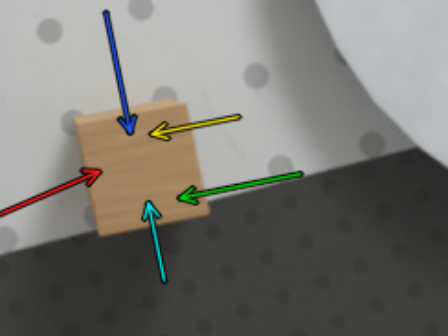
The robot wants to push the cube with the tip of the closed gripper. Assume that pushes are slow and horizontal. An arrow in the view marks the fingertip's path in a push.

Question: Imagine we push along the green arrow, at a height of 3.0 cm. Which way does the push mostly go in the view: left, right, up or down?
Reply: left

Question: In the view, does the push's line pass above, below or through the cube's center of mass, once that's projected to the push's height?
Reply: Below it

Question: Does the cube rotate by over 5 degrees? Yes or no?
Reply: Yes
